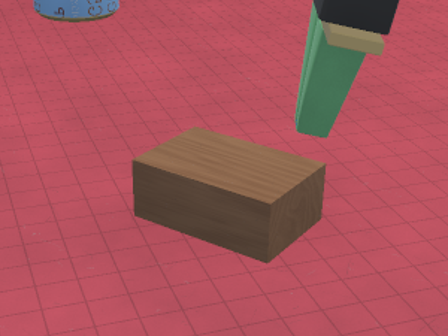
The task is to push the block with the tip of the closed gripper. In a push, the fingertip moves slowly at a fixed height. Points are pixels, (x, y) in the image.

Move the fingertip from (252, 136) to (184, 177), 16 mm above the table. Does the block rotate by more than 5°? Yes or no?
Yes
